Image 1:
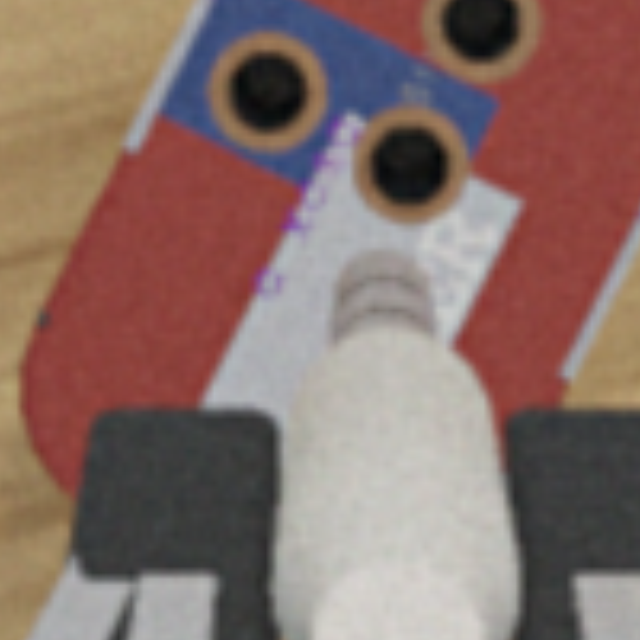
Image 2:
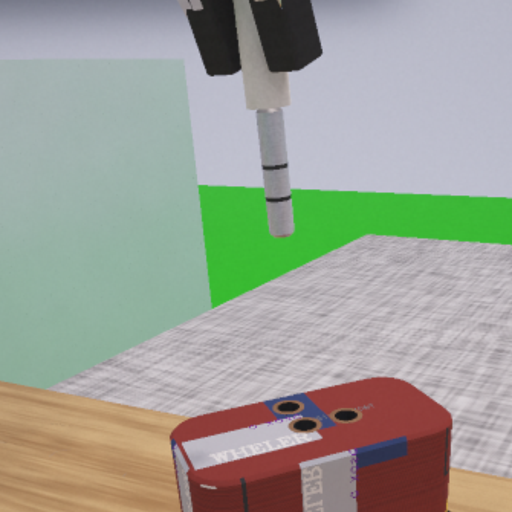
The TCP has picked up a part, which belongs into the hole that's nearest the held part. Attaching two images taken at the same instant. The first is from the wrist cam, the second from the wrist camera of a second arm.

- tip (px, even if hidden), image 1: (382, 295)
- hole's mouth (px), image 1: (409, 165)
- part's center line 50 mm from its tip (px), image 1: (394, 561)
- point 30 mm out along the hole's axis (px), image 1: (416, 213)
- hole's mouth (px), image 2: (305, 425)
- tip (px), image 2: (282, 235)
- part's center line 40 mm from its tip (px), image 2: (263, 58)
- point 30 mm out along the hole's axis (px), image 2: (299, 326)
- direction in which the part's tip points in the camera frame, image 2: [0.08, 0.87, 0.49]
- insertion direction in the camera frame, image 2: [0.04, 0.90, 0.44]
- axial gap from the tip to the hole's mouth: 54.5 mm
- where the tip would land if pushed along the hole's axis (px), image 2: (294, 425)
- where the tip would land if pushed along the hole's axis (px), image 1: (379, 189)

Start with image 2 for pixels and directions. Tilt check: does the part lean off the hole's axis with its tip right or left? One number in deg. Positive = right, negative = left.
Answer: 2

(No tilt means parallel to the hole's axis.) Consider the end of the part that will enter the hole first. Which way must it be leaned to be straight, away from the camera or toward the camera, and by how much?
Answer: Toward the camera, 3°

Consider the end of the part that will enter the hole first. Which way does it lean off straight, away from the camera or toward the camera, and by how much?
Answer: Away from the camera, 3°

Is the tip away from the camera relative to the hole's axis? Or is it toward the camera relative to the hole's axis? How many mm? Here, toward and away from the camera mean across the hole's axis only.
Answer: away, 0.3 mm

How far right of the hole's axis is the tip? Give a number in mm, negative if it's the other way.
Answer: -3.2

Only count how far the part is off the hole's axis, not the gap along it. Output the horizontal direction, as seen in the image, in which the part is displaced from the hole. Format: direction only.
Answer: left

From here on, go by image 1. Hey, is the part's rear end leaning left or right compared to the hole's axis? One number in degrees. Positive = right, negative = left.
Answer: 0
